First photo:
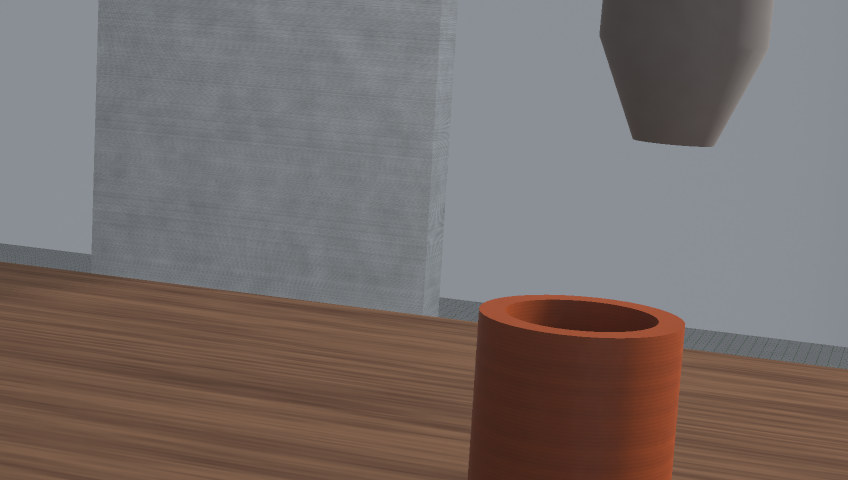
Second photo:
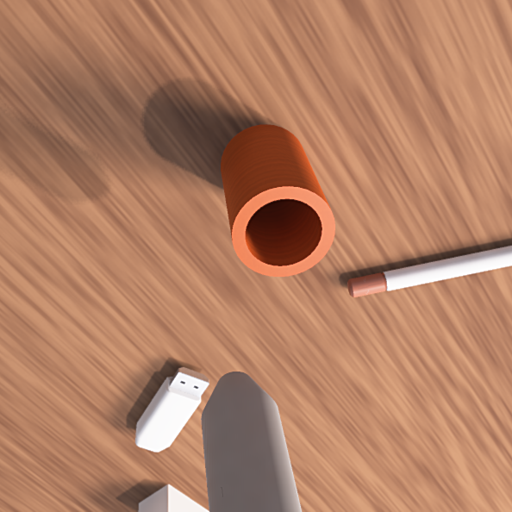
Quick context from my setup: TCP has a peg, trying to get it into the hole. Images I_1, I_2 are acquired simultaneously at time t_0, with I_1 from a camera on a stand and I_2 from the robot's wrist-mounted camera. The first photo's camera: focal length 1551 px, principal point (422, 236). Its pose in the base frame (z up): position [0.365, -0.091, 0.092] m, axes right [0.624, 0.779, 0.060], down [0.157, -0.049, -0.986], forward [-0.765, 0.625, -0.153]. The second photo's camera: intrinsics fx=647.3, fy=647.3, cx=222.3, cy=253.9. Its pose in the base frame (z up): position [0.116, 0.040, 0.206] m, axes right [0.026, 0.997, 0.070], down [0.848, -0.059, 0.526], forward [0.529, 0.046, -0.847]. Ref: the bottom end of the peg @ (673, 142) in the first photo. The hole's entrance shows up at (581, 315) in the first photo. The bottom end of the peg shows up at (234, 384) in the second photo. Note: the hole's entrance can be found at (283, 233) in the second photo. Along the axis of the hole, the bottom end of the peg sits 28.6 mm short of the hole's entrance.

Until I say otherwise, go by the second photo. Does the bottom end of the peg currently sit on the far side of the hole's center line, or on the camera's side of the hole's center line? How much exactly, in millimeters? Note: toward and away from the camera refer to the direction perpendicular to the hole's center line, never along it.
far side, 27 mm
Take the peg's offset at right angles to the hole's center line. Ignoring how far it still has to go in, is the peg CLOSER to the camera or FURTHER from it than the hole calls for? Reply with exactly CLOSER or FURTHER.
FURTHER
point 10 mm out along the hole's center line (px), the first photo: (586, 247)
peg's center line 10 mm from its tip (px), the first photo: (681, 59)
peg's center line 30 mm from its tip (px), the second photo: (249, 474)
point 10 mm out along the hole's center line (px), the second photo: (289, 251)
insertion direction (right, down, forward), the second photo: [-0.07, -0.53, 0.85]
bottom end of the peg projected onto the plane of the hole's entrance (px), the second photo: (226, 320)
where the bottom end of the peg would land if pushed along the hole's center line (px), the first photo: (653, 373)
